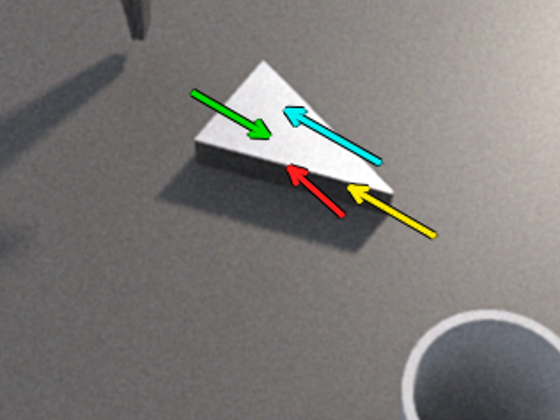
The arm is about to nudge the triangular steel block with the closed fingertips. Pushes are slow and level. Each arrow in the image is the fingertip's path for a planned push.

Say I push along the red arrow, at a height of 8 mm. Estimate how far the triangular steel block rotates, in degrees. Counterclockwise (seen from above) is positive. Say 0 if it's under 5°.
11
